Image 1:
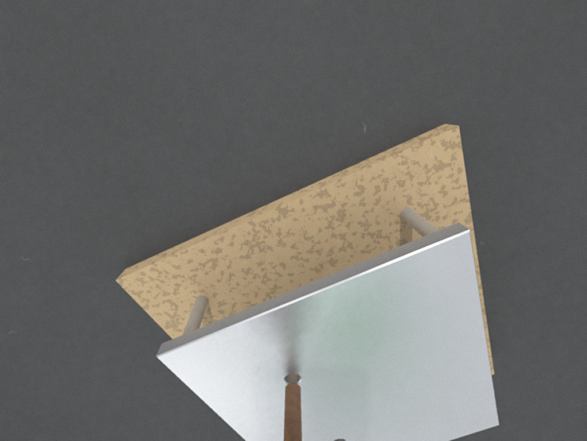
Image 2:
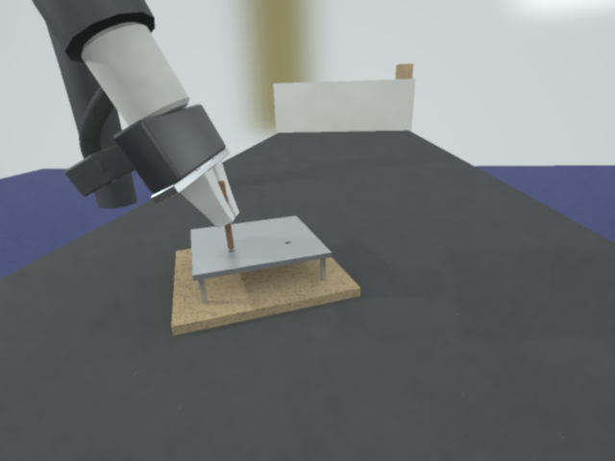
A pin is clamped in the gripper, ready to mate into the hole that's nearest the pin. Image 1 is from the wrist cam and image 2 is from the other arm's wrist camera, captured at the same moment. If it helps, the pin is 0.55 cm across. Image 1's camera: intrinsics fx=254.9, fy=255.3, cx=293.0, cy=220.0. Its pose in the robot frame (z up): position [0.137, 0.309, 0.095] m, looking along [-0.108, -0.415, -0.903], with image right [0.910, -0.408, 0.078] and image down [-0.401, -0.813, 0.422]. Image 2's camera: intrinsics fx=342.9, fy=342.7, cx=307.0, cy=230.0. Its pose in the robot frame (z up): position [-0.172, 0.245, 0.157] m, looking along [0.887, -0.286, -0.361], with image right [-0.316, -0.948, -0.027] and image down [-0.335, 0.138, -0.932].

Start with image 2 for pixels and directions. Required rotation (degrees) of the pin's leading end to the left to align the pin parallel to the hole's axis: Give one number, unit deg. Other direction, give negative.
+1.7
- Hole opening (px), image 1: (292, 379)
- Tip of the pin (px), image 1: (292, 385)
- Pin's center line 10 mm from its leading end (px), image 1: (292, 417)
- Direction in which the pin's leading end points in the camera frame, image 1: [0.00, -0.42, 0.91]
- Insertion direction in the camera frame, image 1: [-0.08, -0.42, 0.90]
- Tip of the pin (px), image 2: (231, 248)
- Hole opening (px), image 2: (231, 250)
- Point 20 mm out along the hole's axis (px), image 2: (229, 229)
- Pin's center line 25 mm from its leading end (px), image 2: (227, 222)
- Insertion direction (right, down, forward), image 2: [0.03, 0.93, 0.36]
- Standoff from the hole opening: 2.2 mm
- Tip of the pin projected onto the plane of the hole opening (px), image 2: (231, 250)
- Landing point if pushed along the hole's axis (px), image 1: (292, 379)
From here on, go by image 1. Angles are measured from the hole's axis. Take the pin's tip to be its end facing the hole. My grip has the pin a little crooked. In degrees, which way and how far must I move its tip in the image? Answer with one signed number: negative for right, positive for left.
4.5°
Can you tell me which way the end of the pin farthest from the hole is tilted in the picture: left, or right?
Left
